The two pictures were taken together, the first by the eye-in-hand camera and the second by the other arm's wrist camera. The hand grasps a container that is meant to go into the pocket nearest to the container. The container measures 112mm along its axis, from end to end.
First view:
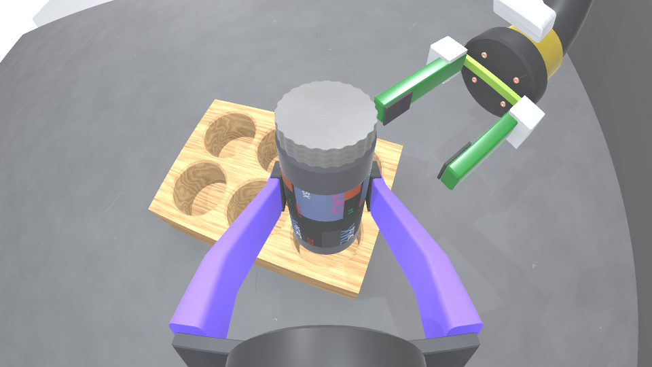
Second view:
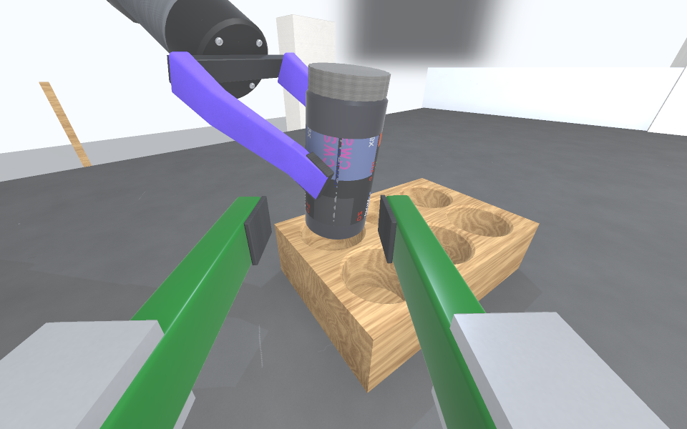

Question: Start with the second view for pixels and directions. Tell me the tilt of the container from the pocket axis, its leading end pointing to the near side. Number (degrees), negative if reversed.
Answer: -7
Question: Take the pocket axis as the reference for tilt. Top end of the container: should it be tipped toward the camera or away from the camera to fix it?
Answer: away
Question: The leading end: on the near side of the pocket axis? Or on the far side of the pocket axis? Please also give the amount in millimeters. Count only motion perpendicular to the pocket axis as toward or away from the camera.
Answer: Near side, 2 mm
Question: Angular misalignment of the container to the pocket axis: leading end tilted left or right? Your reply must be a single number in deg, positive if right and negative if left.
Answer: -5
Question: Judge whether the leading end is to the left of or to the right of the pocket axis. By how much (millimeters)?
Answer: Right, 2 mm
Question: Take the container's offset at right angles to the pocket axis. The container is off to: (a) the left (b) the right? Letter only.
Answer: b
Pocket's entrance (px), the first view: [326, 232]
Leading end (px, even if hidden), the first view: [326, 224]
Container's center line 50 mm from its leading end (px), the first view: [326, 187]
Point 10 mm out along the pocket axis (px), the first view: [326, 228]
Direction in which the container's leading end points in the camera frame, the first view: [0.00, 0.57, 0.82]
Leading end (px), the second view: [335, 221]
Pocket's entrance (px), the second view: [332, 229]
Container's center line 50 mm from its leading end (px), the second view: [340, 167]
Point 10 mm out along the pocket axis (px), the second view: [332, 220]
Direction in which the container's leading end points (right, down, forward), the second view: [-0.10, 0.80, 0.59]
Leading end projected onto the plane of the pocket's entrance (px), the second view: [335, 230]
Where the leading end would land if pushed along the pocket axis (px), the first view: [326, 229]
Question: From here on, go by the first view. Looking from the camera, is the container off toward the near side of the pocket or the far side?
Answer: Far side
